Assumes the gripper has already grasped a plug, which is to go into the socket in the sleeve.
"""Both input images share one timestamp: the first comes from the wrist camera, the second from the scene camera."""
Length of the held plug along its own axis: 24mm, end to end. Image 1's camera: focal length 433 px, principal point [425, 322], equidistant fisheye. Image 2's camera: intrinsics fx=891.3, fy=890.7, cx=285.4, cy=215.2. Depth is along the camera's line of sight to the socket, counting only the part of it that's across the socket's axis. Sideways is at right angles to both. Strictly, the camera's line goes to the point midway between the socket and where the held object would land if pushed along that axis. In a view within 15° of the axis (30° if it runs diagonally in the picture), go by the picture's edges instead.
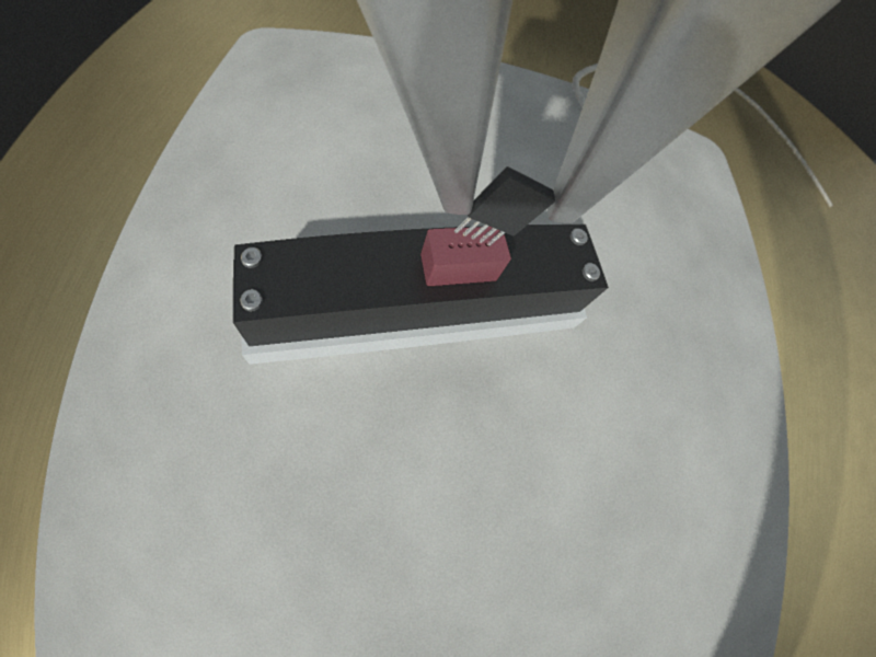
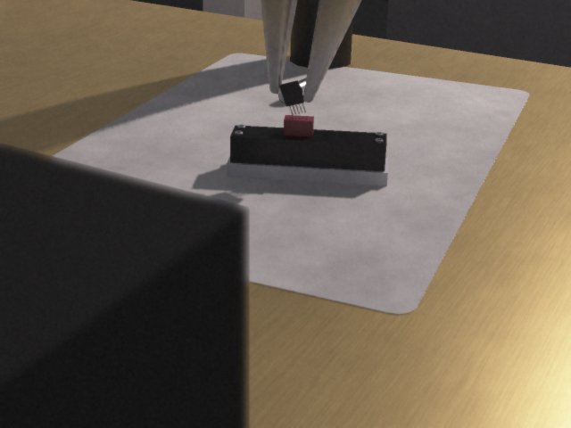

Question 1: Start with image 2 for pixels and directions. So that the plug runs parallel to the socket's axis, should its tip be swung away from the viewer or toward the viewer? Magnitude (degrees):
2 degrees away
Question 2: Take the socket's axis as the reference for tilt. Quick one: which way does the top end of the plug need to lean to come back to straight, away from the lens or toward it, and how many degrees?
Toward the lens, 2°
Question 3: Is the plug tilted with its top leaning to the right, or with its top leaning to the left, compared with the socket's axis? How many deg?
20 degrees left
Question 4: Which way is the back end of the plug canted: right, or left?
It's canted left.
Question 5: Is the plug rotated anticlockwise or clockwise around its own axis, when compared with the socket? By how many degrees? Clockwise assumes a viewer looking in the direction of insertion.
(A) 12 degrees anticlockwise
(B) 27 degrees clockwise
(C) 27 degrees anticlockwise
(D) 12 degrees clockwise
D
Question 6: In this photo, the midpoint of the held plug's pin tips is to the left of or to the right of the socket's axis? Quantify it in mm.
0.0 mm
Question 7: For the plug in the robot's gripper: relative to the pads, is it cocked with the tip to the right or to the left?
right
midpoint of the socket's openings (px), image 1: [469, 244]
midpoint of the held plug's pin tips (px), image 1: [472, 238]
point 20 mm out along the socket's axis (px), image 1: [491, 199]
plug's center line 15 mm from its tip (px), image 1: [508, 205]
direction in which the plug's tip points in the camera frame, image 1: [-0.48, 0.38, 0.79]
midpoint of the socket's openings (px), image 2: [299, 118]
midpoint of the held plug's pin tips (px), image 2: [299, 113]
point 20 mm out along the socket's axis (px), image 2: [299, 91]
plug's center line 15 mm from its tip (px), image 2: [292, 94]
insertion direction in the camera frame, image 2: [-0.02, 0.90, 0.44]
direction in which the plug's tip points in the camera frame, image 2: [0.32, 0.87, 0.38]
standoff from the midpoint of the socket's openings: 3.4 mm
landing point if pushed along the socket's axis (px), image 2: [299, 118]
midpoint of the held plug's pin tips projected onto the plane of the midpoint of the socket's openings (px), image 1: [469, 244]
